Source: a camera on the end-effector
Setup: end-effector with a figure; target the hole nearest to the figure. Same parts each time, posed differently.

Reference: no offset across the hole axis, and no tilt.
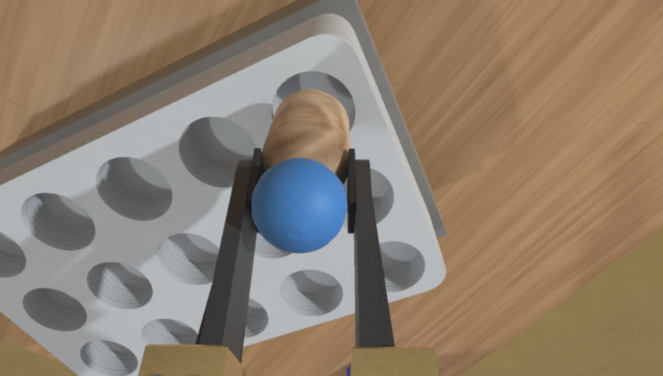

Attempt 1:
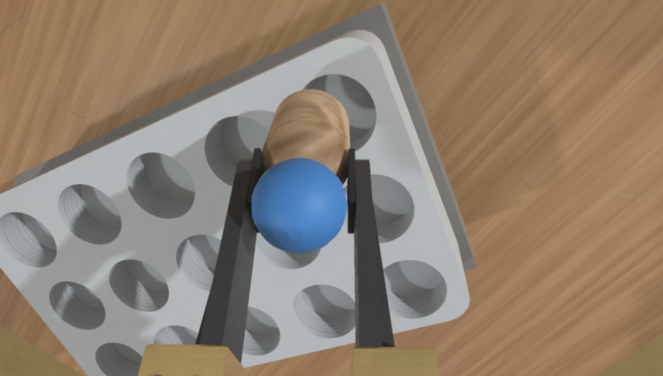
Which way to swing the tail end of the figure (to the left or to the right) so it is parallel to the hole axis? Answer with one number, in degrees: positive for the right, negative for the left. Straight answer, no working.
-8
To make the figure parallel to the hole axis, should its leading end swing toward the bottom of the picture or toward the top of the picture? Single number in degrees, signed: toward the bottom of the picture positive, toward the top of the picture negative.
7
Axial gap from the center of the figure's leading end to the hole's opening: 13.7 mm

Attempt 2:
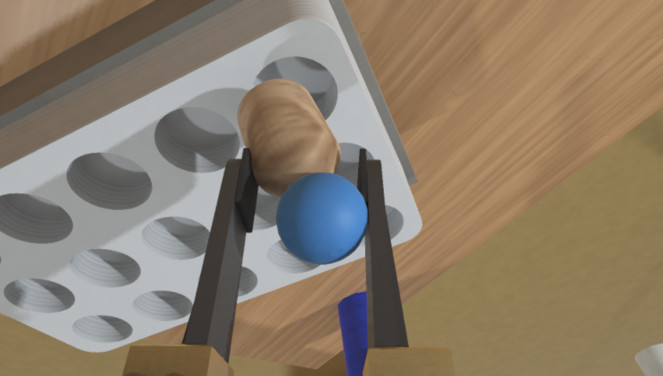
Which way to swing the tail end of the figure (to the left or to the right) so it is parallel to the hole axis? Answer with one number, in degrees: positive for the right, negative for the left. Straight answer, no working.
-12
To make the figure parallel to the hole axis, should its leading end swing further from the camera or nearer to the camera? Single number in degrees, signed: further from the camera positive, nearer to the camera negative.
0
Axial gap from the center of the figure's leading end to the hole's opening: 12.2 mm

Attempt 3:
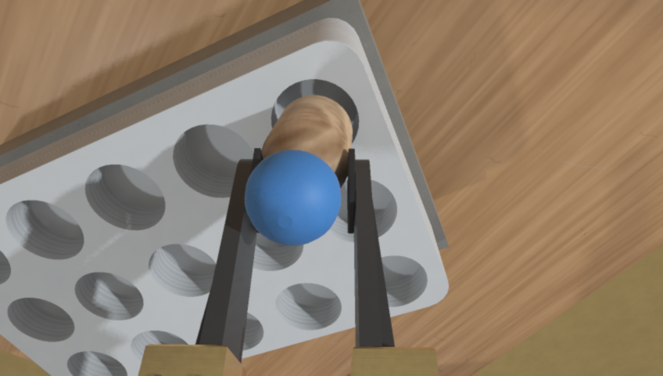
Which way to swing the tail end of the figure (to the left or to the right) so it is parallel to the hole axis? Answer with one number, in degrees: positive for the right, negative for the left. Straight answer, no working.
4
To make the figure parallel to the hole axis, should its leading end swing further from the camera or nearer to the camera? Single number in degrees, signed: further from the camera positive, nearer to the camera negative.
-5
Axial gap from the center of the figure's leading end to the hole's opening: 3.0 mm

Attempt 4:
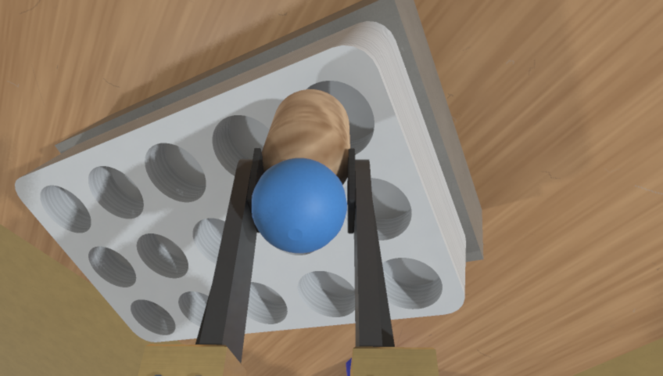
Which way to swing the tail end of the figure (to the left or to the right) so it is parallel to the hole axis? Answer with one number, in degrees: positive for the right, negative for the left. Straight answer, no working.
-14
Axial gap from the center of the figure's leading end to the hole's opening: 13.3 mm

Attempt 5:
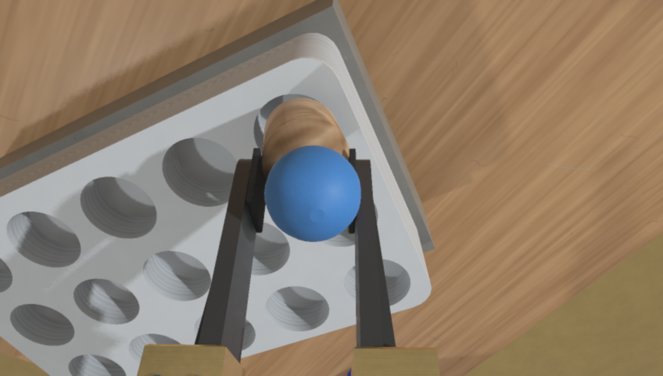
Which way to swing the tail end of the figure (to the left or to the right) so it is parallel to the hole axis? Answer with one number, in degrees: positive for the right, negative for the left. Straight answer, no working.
-6
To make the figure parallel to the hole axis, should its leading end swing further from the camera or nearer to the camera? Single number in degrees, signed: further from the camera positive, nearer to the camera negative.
-9
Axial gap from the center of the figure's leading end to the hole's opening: 8.3 mm

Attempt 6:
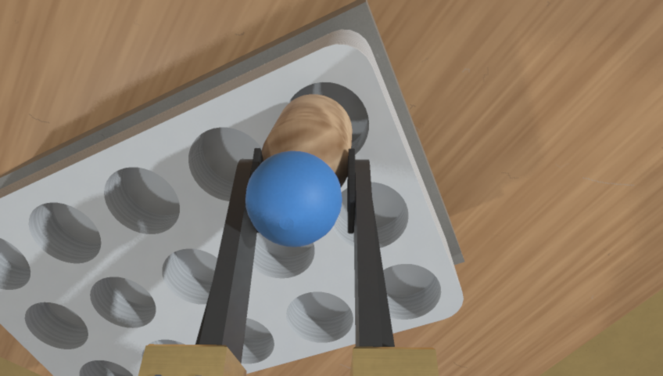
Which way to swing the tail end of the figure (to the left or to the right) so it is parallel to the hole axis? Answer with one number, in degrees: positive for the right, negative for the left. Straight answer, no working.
0
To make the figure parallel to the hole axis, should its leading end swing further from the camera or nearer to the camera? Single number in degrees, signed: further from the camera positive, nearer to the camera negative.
0
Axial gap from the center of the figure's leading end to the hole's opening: 5.7 mm
